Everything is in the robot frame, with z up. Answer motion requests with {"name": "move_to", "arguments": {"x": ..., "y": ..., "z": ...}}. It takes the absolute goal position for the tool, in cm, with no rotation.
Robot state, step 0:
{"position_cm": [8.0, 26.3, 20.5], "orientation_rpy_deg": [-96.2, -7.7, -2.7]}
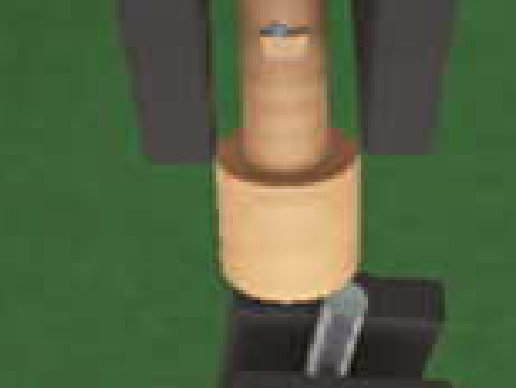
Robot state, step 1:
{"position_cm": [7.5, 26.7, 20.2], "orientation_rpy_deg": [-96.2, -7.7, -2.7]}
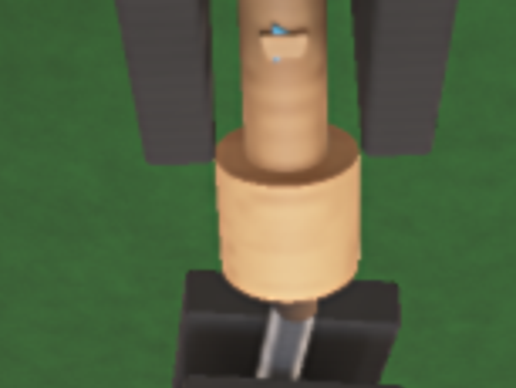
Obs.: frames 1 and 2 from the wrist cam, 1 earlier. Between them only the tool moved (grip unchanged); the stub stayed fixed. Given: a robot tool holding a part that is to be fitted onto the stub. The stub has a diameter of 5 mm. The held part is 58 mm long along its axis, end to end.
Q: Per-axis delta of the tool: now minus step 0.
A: [-0.5, 0.4, -0.3]

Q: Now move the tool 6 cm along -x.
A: {"name": "move_to", "arguments": {"x": 1.5, "y": 26.7, "z": 20.2}}
